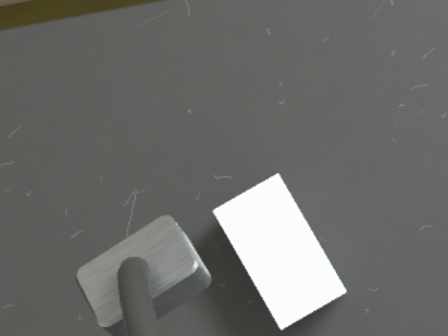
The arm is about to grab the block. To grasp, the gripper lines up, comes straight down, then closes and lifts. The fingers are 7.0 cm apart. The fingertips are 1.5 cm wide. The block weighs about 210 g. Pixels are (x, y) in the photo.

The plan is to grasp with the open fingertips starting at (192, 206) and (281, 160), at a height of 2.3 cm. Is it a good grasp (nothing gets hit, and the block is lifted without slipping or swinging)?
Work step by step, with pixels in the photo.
Way in: clear.
Between the pads: nothing. They close 0.3 cm to the side of it.
Answer: No.
